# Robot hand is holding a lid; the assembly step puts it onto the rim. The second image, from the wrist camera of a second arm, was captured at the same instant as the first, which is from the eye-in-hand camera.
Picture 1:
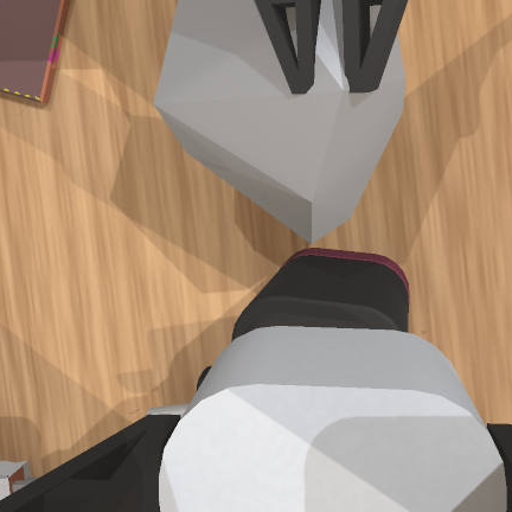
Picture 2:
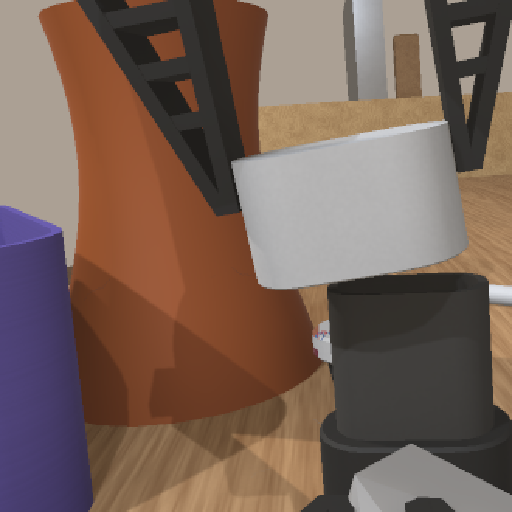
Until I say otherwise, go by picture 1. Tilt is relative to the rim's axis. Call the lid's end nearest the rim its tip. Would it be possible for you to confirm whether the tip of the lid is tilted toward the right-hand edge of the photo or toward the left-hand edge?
It is tilted toward the left-hand edge.
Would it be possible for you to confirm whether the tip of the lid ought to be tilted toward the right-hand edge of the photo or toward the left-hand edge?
It ought to be tilted toward the right-hand edge.
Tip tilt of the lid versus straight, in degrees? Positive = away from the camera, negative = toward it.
+5.1°
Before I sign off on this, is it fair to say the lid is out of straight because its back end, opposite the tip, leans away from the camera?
No
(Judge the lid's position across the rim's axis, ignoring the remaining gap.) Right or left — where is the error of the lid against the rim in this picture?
Right
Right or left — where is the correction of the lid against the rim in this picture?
Left
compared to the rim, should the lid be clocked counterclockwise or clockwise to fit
clockwise
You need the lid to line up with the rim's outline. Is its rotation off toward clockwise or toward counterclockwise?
It's off toward counterclockwise.
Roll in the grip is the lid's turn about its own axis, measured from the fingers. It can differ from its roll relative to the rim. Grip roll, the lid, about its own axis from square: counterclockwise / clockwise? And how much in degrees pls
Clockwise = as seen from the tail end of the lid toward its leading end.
clockwise, 0.7 degrees
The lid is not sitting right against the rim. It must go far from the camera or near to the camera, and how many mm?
Far from the camera, by 7 mm.
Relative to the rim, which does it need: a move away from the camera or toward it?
away
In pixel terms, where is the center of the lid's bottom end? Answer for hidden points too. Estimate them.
(333, 406)
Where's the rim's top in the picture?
(290, 422)
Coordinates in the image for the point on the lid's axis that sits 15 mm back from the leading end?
(332, 468)
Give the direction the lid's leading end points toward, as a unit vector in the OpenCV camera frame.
[0.02, 0.00, 1.00]
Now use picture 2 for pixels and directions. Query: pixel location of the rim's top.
(406, 283)
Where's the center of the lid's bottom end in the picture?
(363, 261)
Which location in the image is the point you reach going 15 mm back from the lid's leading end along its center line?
(345, 169)
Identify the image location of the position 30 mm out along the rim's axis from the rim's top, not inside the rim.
(396, 103)
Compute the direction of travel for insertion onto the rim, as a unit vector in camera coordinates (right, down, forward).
[0.06, 0.99, 0.11]
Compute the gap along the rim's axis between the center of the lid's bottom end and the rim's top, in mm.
5 mm
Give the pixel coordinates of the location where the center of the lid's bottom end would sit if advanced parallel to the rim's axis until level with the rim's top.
(365, 293)
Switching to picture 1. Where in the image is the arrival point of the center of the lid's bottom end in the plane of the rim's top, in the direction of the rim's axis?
(338, 388)
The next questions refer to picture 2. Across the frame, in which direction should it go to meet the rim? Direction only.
right
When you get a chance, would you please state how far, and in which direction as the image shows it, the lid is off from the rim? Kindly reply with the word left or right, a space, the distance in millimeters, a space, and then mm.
left 7 mm
